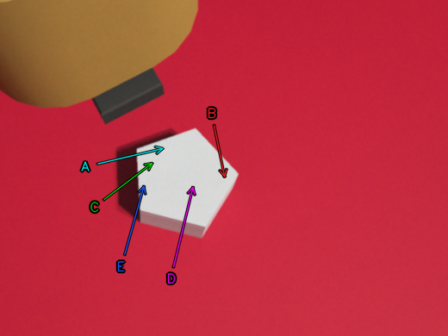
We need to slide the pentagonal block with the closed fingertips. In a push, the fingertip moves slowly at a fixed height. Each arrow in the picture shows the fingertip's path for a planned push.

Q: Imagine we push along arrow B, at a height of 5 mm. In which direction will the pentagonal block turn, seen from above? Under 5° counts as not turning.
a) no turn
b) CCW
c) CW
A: c
